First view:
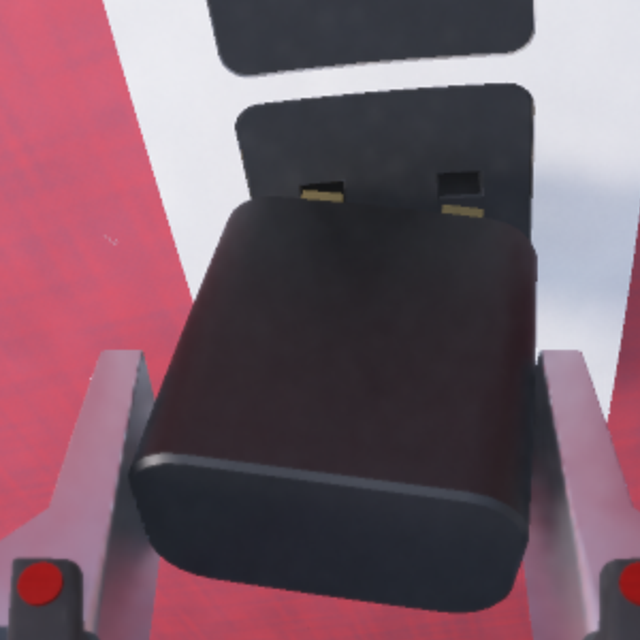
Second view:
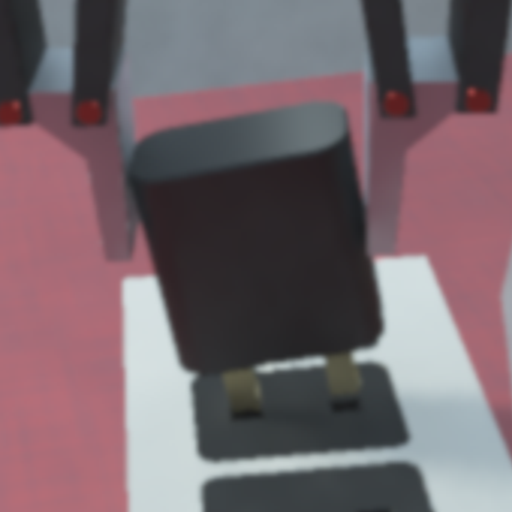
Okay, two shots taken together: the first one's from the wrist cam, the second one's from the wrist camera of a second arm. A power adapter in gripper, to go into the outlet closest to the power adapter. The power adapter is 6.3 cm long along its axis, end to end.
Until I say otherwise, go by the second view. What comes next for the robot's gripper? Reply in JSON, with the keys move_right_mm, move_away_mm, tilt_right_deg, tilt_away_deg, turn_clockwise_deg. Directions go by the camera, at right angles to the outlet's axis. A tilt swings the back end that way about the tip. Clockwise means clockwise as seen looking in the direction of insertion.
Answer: {"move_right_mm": 0.0, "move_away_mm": 0.9, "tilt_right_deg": 9, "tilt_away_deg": 1, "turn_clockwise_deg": -7}
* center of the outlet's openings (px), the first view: (391, 189)
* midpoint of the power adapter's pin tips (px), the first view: (392, 206)
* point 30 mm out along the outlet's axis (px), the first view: (400, 315)
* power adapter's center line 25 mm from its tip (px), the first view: (370, 313)
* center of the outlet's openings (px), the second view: (296, 409)
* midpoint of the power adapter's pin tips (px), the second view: (296, 397)
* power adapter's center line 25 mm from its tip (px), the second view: (274, 299)
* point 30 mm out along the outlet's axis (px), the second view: (292, 288)
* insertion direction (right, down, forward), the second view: [0.05, 0.88, 0.47]
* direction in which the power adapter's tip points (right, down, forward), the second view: [0.20, 0.85, 0.48]
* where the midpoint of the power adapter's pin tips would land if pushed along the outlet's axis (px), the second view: (296, 411)
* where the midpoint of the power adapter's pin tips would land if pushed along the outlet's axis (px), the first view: (391, 194)
